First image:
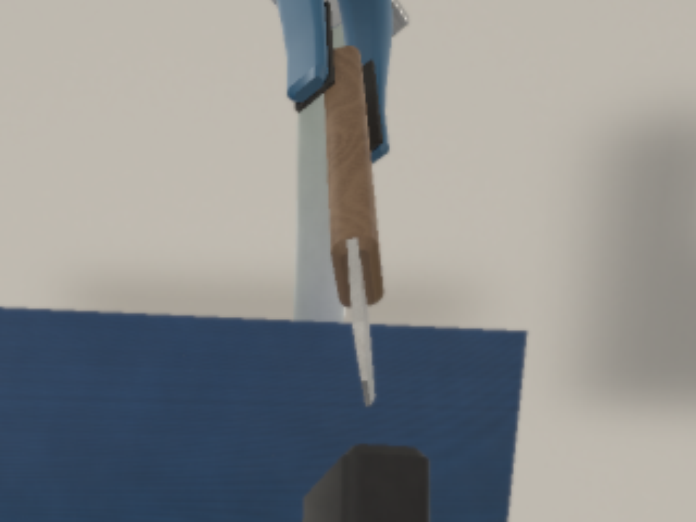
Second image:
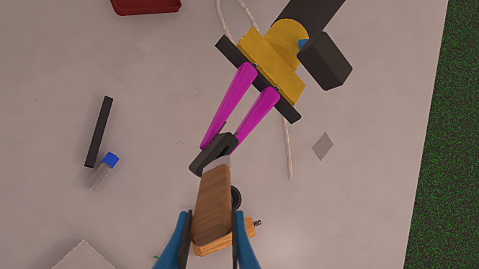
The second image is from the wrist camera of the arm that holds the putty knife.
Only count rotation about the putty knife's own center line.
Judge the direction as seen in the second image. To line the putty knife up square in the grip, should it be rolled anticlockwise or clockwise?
Clockwise

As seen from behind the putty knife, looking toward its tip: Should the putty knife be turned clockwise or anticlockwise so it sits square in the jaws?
Clockwise
